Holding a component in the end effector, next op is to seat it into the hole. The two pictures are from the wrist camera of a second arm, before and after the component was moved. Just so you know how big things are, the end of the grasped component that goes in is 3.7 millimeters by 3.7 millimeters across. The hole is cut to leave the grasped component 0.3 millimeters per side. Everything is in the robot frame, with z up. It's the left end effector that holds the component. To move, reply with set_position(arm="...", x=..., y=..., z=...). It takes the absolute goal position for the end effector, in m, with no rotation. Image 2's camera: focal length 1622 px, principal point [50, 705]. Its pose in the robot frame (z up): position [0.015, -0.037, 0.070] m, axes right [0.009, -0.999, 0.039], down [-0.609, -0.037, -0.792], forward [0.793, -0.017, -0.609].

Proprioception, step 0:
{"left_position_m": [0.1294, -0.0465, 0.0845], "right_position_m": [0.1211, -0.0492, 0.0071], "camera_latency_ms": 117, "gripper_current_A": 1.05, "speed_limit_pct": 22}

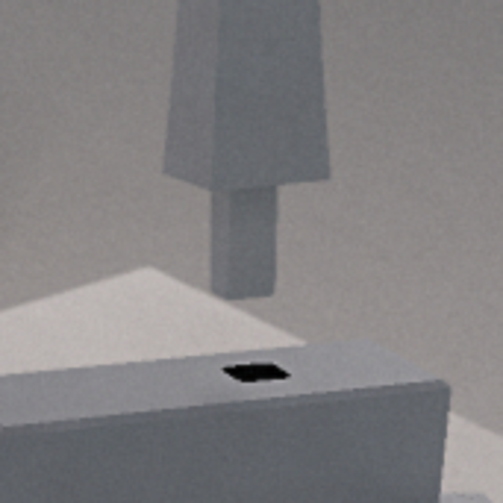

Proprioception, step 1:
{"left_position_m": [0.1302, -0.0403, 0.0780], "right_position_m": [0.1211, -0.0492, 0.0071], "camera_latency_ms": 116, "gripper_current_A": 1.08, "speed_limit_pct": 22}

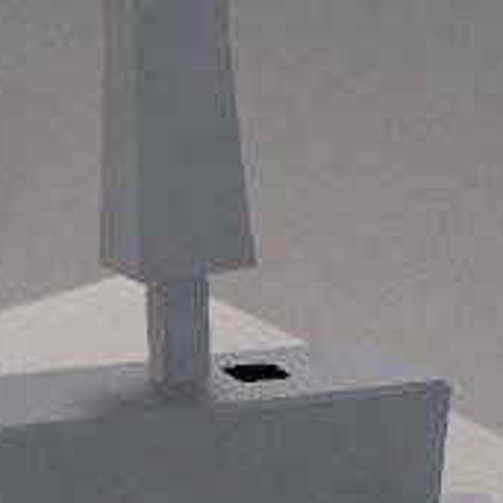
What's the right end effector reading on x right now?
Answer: 0.1211
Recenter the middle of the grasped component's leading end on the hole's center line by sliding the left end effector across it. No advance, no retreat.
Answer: set_position(arm="left", x=0.1319, y=-0.0458, z=0.0780)
